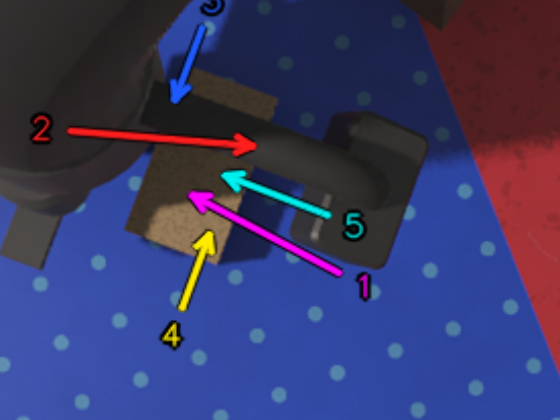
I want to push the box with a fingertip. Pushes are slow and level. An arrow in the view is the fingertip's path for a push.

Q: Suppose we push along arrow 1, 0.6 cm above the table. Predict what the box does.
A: It slides, and turns clockwise by about 25° (seen from above).
